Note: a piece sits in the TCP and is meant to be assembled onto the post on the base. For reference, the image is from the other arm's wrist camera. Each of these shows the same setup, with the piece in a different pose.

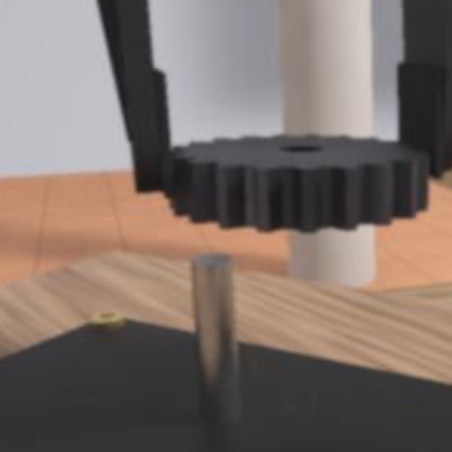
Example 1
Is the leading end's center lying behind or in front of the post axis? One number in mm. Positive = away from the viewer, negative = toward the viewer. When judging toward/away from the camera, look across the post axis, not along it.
9
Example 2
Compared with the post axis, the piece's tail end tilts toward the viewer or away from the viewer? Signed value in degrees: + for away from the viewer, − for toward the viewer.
0

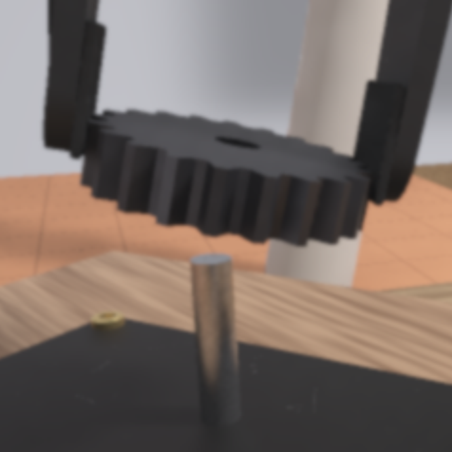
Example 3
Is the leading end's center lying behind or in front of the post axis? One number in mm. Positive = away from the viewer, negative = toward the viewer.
1

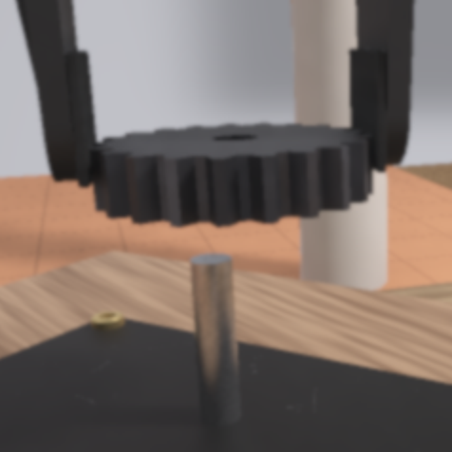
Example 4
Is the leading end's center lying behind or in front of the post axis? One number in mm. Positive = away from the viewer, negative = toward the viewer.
4
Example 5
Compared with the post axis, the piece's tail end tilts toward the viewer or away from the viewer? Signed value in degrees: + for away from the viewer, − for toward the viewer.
0

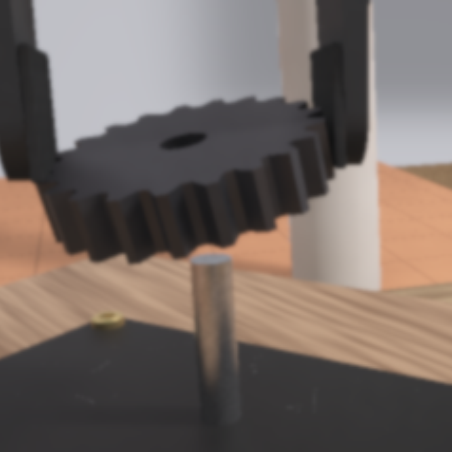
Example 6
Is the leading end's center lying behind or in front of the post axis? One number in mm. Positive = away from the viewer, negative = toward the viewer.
2
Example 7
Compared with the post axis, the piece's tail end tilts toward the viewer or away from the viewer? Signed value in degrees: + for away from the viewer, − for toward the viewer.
-10

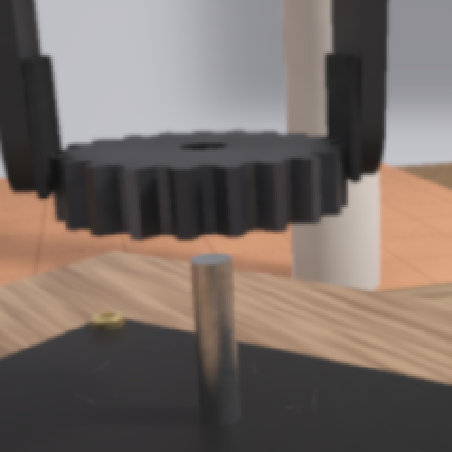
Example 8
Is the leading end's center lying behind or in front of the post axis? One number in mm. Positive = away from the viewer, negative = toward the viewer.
0
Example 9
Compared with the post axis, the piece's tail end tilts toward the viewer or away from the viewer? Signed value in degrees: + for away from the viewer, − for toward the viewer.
0

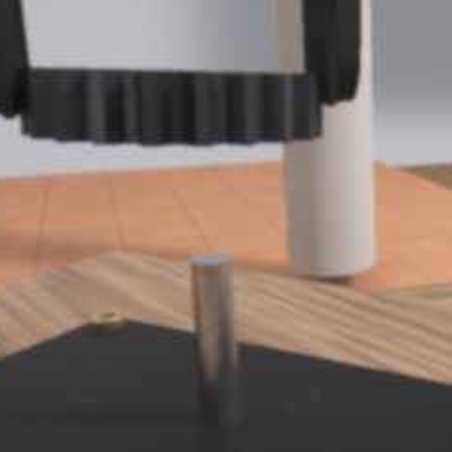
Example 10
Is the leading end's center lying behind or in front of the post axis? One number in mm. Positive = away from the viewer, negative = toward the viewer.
1
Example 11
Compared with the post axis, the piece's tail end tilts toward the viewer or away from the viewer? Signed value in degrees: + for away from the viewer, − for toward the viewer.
2

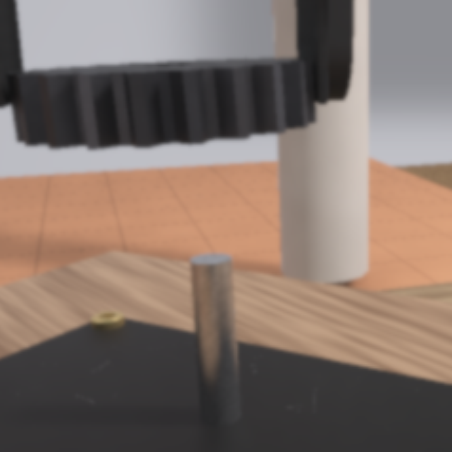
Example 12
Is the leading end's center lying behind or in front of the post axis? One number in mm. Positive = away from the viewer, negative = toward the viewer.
2
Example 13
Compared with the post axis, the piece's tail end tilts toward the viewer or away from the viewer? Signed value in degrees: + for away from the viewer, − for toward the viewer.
0
